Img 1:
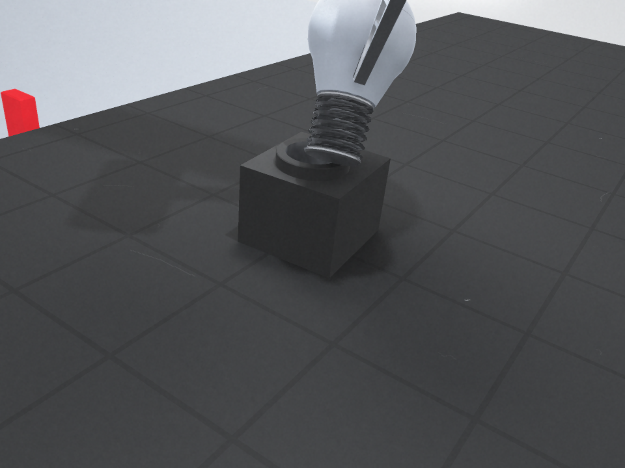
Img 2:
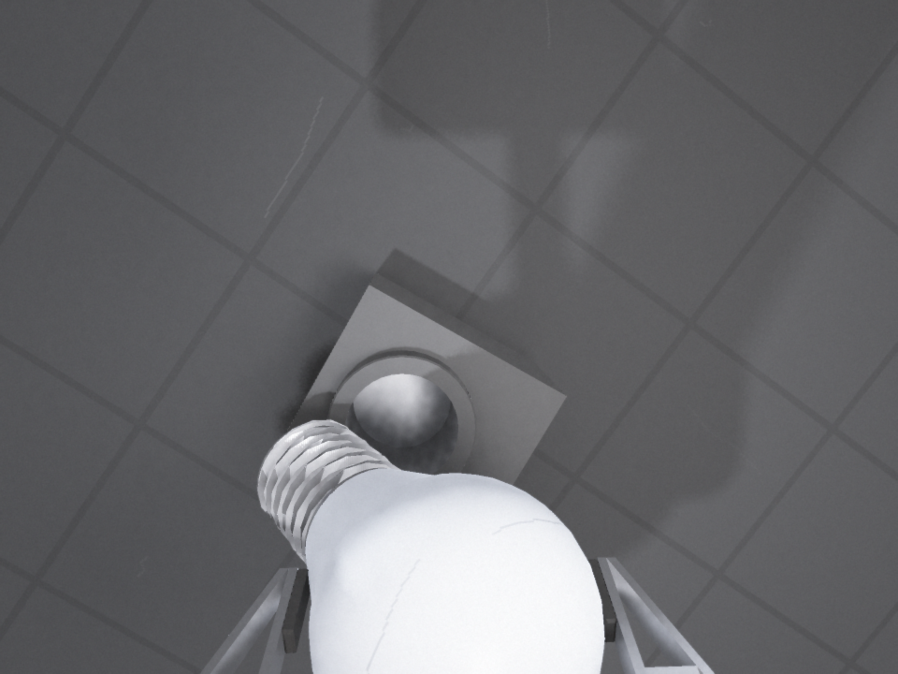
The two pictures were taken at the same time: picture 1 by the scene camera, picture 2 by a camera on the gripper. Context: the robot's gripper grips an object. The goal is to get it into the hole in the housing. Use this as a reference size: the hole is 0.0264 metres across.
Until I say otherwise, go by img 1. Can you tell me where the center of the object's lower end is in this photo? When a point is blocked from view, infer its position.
(332, 158)
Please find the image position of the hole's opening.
(313, 152)
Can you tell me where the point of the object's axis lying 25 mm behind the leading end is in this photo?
(345, 102)
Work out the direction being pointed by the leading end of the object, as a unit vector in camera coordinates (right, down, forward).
[-0.23, 0.97, -0.03]
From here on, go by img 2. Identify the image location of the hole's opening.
(402, 429)
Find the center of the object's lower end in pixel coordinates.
(309, 470)
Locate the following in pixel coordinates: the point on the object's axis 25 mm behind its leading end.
(364, 527)
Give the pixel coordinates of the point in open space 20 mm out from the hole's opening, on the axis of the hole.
(402, 458)
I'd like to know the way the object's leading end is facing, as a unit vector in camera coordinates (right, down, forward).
[-0.59, -0.29, 0.76]
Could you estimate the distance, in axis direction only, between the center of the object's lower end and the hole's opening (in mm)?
6.7 mm
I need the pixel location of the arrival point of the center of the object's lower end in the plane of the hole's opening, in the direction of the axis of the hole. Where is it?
(313, 460)
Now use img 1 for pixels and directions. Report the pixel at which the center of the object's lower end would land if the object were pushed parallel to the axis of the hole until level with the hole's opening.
(330, 172)
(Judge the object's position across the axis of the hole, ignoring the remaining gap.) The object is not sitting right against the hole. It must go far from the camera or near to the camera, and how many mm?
Far from the camera, by 20.2 mm.
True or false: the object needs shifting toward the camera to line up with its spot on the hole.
False
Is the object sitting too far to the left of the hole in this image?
No
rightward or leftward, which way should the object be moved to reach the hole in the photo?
leftward
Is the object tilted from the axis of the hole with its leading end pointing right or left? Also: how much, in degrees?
Left, 7°
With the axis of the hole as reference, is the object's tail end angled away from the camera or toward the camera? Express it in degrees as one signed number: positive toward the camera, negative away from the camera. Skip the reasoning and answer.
-33
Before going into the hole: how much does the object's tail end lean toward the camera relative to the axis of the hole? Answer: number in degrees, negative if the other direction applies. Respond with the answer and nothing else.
-33
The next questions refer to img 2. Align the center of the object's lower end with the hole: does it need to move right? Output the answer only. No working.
Yes
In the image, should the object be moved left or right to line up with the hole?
Right
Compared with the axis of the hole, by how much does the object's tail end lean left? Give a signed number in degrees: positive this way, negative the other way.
-34
